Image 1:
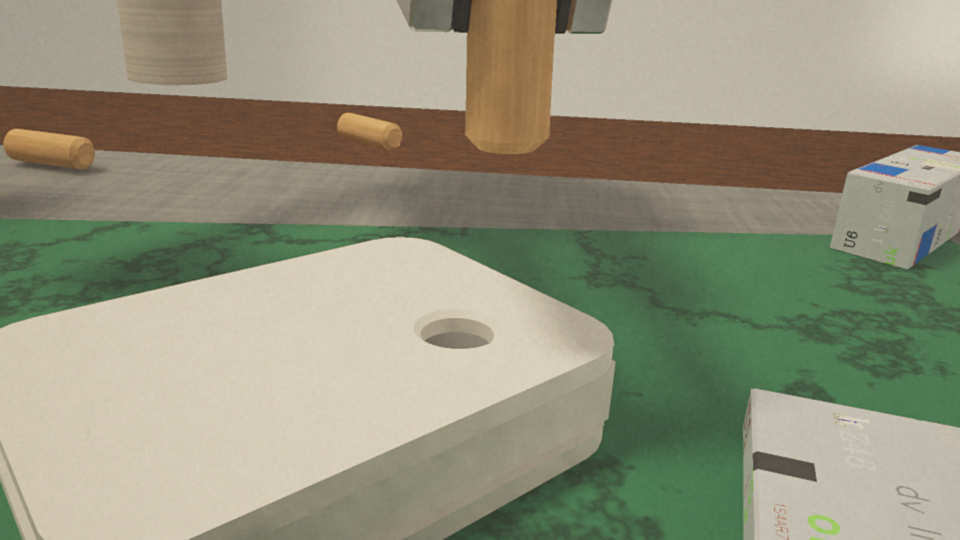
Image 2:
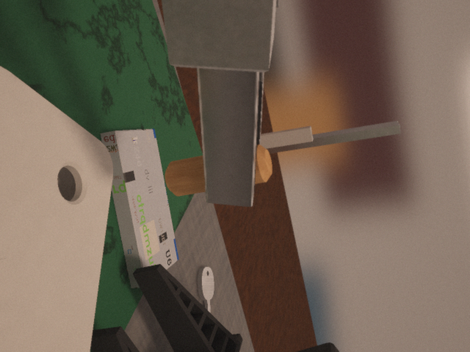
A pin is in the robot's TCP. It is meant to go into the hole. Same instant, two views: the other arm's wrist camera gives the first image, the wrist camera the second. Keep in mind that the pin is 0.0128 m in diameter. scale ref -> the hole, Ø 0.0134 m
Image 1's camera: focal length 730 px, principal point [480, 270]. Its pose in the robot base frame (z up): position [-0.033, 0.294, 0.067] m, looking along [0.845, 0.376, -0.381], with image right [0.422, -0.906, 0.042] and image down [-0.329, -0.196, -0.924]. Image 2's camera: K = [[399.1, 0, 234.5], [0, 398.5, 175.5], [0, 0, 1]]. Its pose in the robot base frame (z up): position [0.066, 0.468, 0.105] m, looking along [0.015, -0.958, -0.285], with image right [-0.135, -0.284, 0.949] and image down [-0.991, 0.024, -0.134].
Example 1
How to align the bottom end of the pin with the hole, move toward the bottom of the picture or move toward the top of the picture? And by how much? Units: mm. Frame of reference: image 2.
up, 4.0 mm

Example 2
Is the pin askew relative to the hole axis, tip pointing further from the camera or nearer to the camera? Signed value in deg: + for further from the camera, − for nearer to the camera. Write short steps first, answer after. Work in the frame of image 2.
If it were straight, the pin would be seen about 64° from end-on
It's seen about 63° from end-on
Its tail end leans 64 - 63 = 1° nearer to the camera, so its tip points further from the camera
Answer: +1

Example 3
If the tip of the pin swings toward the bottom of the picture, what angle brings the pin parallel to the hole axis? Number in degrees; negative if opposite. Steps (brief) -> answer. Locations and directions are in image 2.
Tip at [171, 179]
30 mm back along its center line: [249, 165]
If it were straight, that would be at [250, 167]
The difference has a component of 2.5 px toward the top of the picture
At about 2.94 px/mm, that's 2.5 / 2.94 = 0.9 mm
Its tail end leans asin(0.9 / 30) = 2° that way, so its tip points toward the bottom of the picture
Answer: -2

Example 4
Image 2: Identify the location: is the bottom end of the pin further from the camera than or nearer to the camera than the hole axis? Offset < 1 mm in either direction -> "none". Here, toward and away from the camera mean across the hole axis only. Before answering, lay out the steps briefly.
Image 2: tip at [171, 179], hole at [73, 183]
Image 1: tip at [506, 148], hole at [457, 327]
Let g be the gap along the axis, d the offset away from image 2's camera, and s the offset downward in image 2
s ≈ 4.0 mm
In image 2 it looks 32.6 mm out along the axis: 0.78 g + 0.62 d - 0.01 s = 32.6
In image 1 it looks 6.6 mm across the axis (right is positive): 0.92 d - 0.39 s = 6.6
Solving: g = 34.8 mm, d = 8.9 mm
Answer: further
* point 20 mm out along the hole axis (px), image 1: [461, 222]
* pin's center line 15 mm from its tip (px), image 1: [510, 46]
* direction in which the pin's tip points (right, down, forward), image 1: [-0.02, 0.94, 0.35]
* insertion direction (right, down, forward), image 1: [-0.04, 0.92, 0.38]
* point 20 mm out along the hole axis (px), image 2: [120, 175]
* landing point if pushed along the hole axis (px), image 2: [90, 191]
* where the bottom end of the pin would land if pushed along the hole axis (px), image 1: [495, 348]
